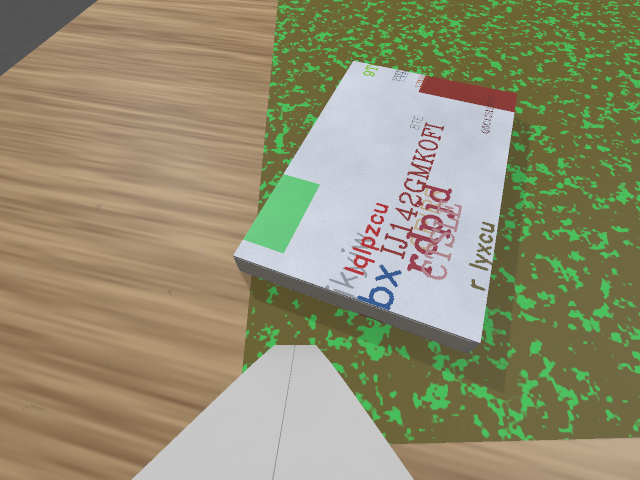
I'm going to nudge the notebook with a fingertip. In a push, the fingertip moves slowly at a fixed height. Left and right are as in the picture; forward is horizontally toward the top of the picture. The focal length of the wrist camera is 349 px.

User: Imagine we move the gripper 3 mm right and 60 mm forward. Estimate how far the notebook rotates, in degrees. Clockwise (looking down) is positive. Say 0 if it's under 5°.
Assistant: 13
